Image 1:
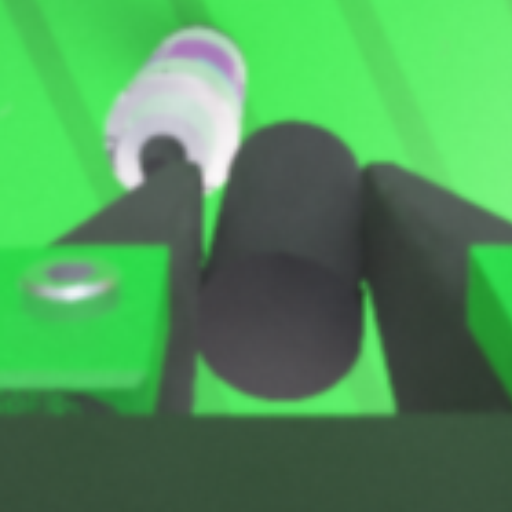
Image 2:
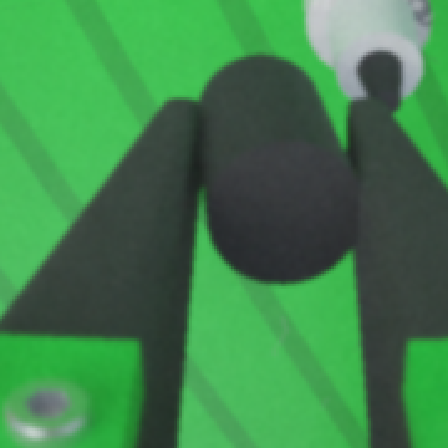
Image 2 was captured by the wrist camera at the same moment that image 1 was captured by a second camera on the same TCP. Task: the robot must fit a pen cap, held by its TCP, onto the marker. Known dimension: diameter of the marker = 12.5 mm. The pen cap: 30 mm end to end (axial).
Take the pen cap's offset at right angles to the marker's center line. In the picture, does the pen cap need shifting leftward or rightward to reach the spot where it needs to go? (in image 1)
It needs shifting leftward.

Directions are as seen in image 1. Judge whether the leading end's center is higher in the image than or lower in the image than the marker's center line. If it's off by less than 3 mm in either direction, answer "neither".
neither

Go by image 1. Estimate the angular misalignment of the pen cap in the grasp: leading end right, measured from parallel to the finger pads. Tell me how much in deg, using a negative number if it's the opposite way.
6

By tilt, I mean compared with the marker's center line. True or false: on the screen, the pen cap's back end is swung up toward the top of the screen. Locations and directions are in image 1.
False

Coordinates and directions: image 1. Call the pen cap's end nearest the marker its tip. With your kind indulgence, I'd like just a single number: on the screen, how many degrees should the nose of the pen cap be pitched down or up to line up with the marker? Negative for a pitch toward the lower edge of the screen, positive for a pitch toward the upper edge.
-13°

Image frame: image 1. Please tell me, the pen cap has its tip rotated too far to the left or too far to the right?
Too far to the right.
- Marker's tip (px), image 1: [156, 172]
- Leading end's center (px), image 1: [294, 181]
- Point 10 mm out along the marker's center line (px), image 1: [148, 192]
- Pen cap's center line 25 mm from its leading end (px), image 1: [281, 300]
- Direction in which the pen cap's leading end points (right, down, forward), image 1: [0.10, -0.31, 0.94]
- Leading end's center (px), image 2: [259, 113]
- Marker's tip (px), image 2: [386, 103]
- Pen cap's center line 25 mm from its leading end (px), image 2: [280, 196]
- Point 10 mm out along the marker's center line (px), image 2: [396, 149]
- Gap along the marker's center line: 2.5 mm
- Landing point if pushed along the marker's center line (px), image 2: [259, 103]
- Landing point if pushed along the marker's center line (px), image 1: [294, 176]

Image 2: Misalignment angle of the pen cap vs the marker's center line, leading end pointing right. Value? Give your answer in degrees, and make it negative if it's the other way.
-6

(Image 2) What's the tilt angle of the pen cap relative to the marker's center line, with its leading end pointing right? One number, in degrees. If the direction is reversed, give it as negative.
-6
